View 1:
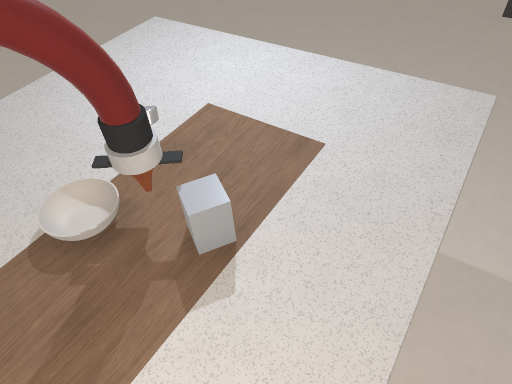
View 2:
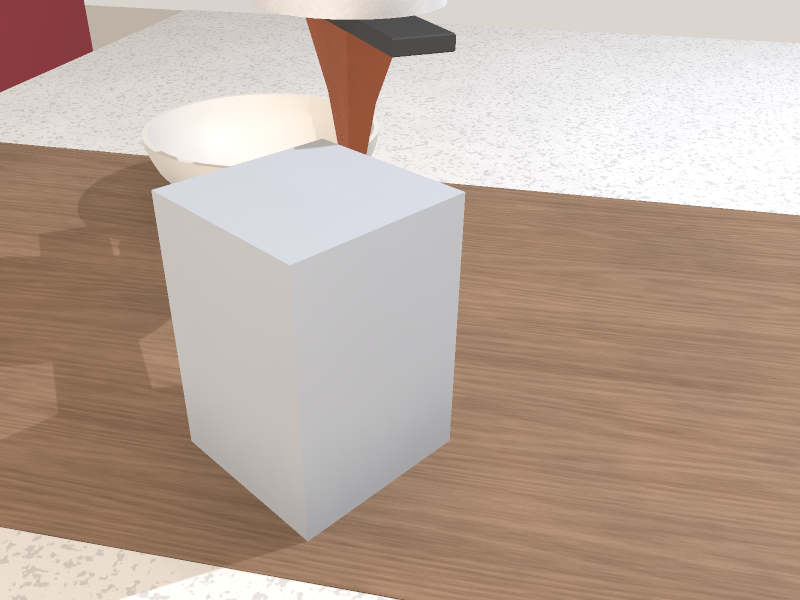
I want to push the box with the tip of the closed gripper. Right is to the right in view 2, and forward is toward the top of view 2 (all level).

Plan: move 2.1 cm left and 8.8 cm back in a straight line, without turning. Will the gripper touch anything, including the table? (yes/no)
yes
